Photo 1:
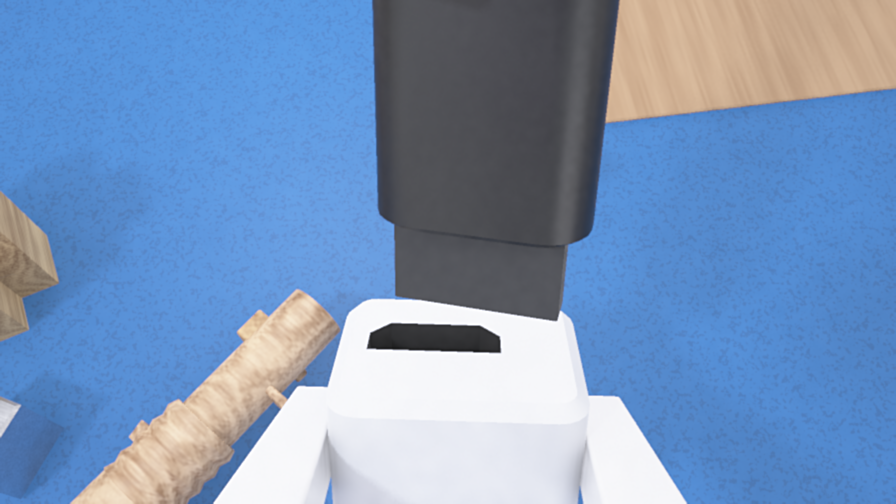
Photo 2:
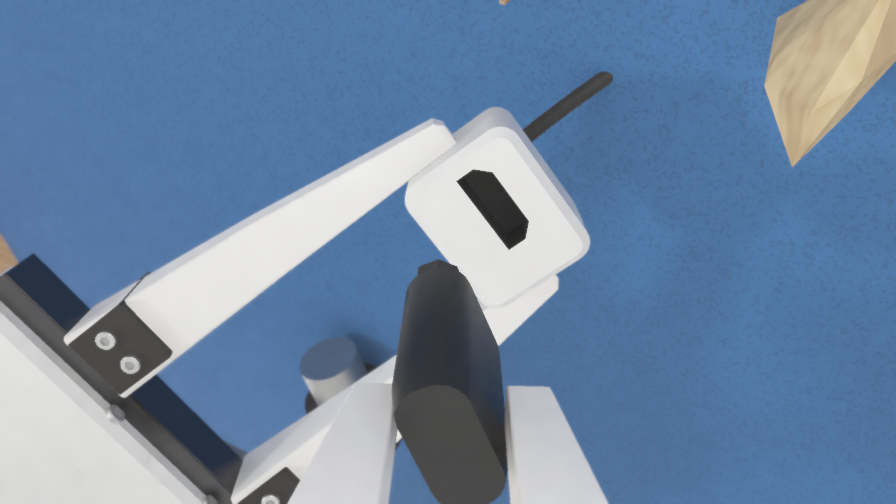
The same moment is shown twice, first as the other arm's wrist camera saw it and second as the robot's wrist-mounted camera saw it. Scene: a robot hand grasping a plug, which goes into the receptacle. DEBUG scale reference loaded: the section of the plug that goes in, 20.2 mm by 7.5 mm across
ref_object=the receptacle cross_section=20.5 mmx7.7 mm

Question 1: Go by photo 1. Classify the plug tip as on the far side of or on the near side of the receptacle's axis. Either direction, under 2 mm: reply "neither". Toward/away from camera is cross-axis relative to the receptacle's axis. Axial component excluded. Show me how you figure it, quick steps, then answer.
Photo 1: leading end at [481, 295], receptacle at [434, 337]
Photo 2: leading end at [453, 300], receptacle at [496, 206]
Let g be the gap along the axis, d the offset away from photo 1's camera, and s the offset to the right in photo 1
s ≈ 6.3 mm
In photo 1 it looks 5.3 mm out along the axis: 0.83 g + 0.56 d - 0.02 s = 5.3
In photo 2 it looks -11.7 mm across the axis (right is positive): 0.88 d + 0.47 s = -11.7
Solving: g = 17.8 mm, d = -16.7 mm
So: Near side
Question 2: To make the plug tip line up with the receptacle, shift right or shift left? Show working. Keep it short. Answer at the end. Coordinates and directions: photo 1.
Leading end at [481, 295], receptacle at [434, 337]
Gap along the axis ≈ 17.6 mm
Pushed straight in, it lands at [476, 406]
Its miss has a component of 43.1 px right
Scale that way ≈ 6.86 px/mm
Offset = 43.1 / 6.86 = 6.3 mm
So: Left
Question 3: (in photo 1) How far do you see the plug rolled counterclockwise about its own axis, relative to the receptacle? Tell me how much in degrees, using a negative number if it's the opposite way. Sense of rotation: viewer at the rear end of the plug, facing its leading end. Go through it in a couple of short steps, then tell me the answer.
Across its leading end, its midline runs from [404, 283] to [561, 307]
Matched to the receptacle, that would run from [400, 292] to [561, 297]
So it's rolled about 14° clockwise
So: -14
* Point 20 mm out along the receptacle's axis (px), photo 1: [436, 220]
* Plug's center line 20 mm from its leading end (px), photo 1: [487, 143]
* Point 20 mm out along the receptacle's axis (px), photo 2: [501, 238]
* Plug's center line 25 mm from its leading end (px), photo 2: [452, 360]
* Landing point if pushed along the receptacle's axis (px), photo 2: [454, 267]
